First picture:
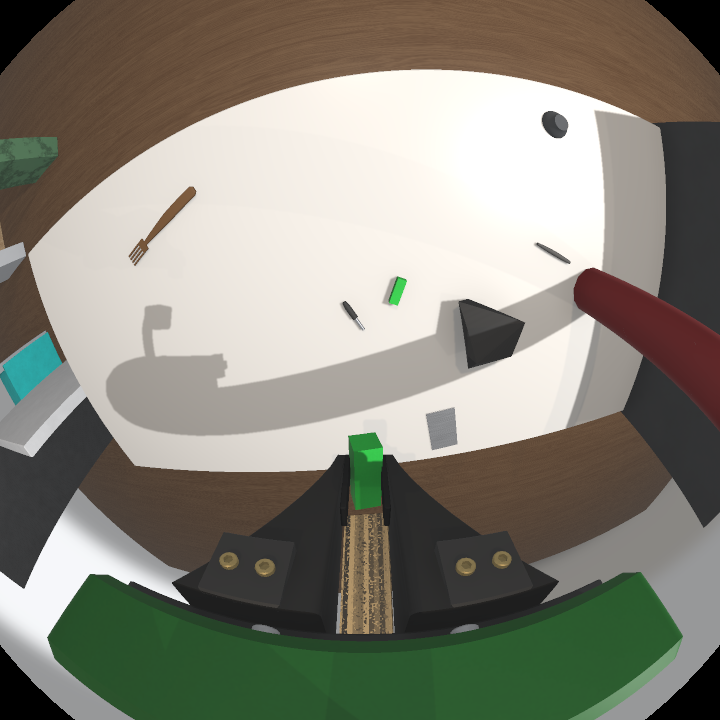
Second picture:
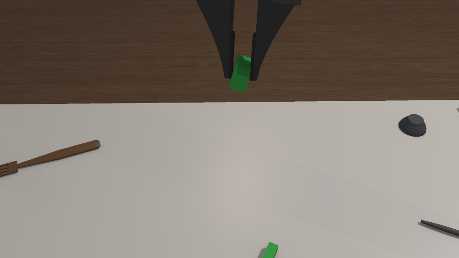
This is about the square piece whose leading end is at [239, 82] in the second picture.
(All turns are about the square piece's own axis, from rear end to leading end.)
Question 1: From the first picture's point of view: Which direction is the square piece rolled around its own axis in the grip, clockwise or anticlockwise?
anticlockwise
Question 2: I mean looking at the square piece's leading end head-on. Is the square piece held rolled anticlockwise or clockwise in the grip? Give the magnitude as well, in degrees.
13° clockwise
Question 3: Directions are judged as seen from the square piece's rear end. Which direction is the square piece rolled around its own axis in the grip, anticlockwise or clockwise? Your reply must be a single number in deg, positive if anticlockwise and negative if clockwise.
13
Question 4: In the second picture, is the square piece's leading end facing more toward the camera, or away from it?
toward
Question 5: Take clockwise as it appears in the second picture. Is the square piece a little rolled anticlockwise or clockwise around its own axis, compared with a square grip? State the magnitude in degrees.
13° clockwise
